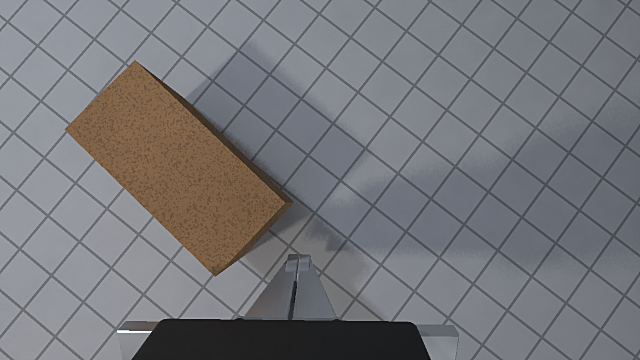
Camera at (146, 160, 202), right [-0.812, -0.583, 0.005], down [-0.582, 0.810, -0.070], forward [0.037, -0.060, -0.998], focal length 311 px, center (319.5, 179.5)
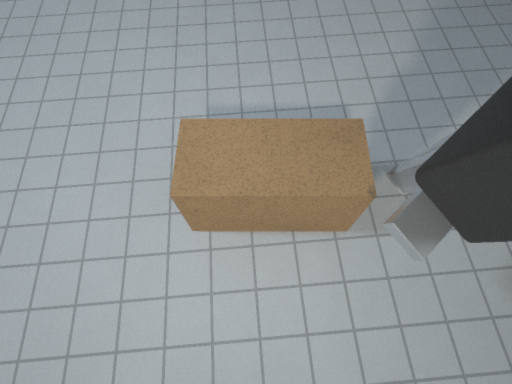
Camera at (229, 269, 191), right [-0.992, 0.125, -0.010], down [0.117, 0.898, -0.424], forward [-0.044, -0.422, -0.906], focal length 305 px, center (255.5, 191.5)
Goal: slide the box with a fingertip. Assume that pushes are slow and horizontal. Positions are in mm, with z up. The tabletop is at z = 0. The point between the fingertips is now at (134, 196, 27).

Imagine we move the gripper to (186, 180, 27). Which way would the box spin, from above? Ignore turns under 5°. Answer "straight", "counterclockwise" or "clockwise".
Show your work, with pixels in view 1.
The push goes from (299, 266) to (241, 189).
In view 1, it goes mostly up.
The center of mass is at (197, 171).
The push's line passes right of the center of mass.
Pushing up, right of the center of mass, turns it counterclockwise.
Answer: counterclockwise

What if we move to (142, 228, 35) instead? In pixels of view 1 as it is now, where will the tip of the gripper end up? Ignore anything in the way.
(250, 311)

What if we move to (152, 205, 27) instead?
(262, 261)

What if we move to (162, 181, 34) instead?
(271, 215)
